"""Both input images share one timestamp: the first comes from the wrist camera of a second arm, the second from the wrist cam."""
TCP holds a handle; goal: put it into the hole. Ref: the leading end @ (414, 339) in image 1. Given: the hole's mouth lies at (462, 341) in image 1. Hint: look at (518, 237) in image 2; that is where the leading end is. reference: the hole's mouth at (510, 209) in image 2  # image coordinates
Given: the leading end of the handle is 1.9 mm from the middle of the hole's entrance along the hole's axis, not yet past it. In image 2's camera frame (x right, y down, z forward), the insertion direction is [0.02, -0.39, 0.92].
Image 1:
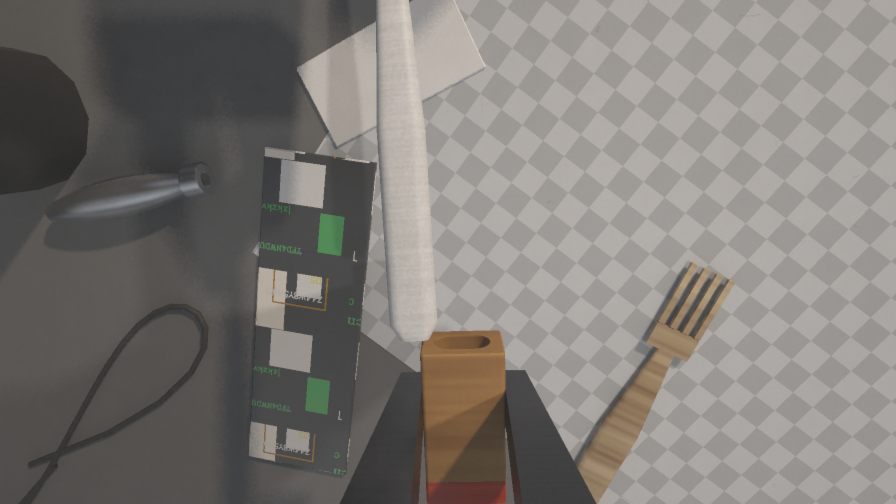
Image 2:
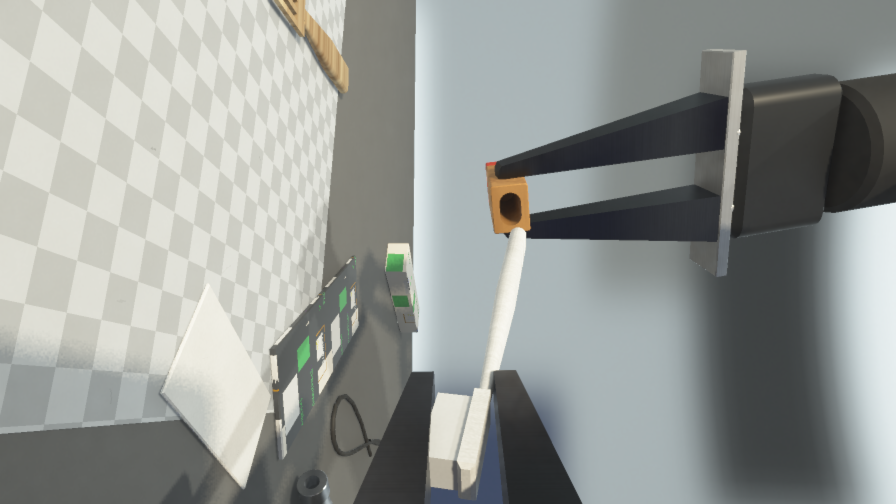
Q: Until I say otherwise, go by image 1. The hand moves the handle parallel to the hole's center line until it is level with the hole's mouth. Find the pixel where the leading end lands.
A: (415, 346)

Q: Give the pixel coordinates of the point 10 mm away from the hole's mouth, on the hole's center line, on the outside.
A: (461, 305)

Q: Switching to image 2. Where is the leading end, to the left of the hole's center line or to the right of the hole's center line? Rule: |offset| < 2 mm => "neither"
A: neither

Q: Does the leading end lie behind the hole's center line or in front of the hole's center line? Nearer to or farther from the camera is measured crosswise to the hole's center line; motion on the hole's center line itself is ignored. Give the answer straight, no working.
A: behind

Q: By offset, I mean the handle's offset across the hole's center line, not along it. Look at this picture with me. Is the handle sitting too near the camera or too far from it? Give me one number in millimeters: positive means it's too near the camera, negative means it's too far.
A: -12.3 mm

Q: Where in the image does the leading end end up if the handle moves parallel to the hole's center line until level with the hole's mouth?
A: (518, 235)

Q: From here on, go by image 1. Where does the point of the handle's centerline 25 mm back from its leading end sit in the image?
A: (408, 241)

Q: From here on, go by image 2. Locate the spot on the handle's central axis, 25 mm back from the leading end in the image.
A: (513, 263)

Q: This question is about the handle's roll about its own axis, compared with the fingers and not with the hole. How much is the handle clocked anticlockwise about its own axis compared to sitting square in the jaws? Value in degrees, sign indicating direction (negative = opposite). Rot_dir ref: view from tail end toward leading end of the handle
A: 0

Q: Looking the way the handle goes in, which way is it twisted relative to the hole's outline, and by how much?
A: Clockwise, 5°

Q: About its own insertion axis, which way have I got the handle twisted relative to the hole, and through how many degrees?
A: Clockwise, through 5 degrees.

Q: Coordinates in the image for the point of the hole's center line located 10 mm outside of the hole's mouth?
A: (512, 217)

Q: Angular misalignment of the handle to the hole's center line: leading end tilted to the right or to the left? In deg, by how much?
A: right, 11°

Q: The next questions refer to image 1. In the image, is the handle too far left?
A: Yes

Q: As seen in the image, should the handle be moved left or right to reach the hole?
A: Right
